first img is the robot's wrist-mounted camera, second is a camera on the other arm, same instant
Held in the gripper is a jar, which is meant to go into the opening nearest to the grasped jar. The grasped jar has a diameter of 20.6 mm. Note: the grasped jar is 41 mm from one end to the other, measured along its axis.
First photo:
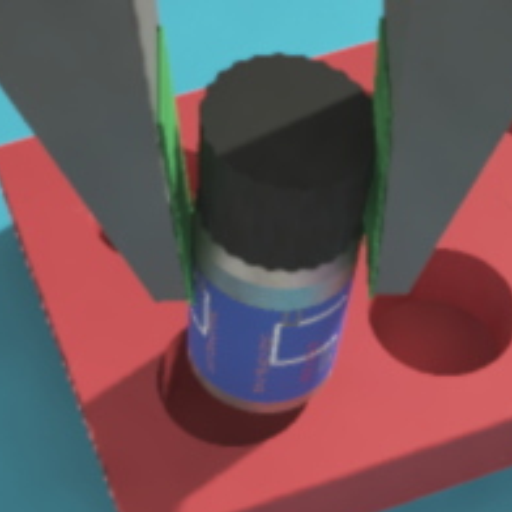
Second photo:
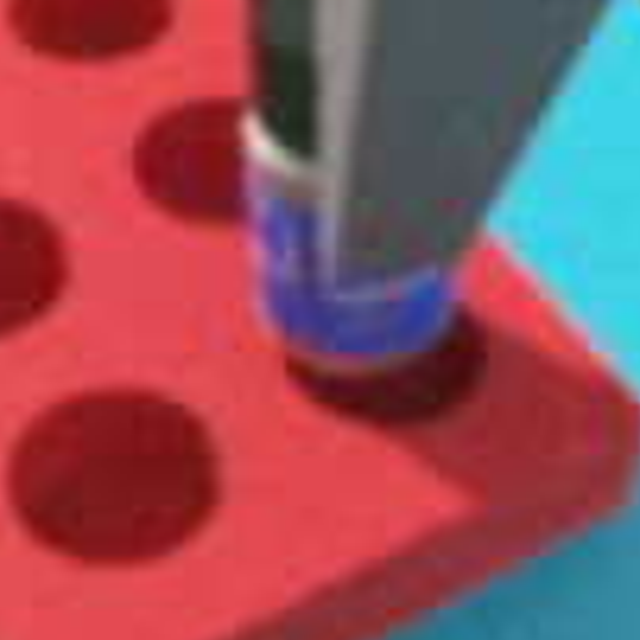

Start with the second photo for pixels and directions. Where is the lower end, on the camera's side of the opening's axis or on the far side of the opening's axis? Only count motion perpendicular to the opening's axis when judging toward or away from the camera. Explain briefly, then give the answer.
The second photo: lower end at (355, 315), opening at (383, 345)
The first photo: lower end at (260, 359), opening at (234, 377)
Let g be the gap along the axis, d the offset away from the second photo's camera, and s the offset to the right in the second photo
s ≈ -3.3 mm
In the second photo it looks 2.7 mm out along the axis: 0.65 g + 0.76 d + 0.01 s = 2.7
In the first photo it looks 2.3 mm out along the axis: 0.54 g - 0.32 d - 0.78 s = 2.3
Solving: g = 1.1 mm, d = 2.7 mm
So: far side

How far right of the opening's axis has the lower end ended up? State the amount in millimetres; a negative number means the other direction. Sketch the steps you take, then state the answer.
Lower end at (355, 315), opening at (383, 345)
Gap along the axis ≈ 1.1 mm
Pushed straight in, it lands at (354, 322)
Its miss has a component of 31.2 px left
Scale that way ≈ 9.36 px/mm
Offset = 31.2 / 9.36 = 3.3 mm
So: -3.3

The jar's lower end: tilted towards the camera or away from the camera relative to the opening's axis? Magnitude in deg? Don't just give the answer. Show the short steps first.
Lower end at (355, 315)
10 mm back along its center line: (354, 246)
If it were straight, that would be at (362, 251)
The difference has a component of 4.9 px away from the camera
At about 7.14 px/mm, that's 4.9 / 7.14 = 0.7 mm
Its tail end leans asin(0.7 / 10) = 4° that way, so its lower end points towards the camera
So: towards, 4°

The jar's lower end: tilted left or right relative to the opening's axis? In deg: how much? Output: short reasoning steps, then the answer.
Lower end at (355, 315)
10 mm back along its center line: (354, 246)
If it were straight, that would be at (362, 251)
The difference has a component of 8.3 px left
At about 9.74 px/mm, that's 8.3 / 9.74 = 0.9 mm
Its tail end leans asin(0.9 / 10) = 5° that way, so its lower end points right
So: right, 5°

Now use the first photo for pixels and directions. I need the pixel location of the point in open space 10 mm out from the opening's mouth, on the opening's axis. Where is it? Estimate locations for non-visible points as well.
(232, 335)

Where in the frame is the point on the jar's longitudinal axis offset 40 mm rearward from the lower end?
(290, 123)

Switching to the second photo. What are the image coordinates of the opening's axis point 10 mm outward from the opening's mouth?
(391, 282)

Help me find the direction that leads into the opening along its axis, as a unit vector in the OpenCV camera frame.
[0.01, 0.57, 0.82]

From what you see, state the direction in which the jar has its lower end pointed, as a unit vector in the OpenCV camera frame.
[0.08, 0.63, 0.77]

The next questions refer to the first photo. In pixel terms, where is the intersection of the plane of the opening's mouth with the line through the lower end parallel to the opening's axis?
(260, 363)

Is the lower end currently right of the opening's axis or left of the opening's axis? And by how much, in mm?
right, 3.7 mm

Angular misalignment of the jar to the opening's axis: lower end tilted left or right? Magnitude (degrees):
left, 5°

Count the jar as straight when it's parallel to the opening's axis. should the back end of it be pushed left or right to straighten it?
left
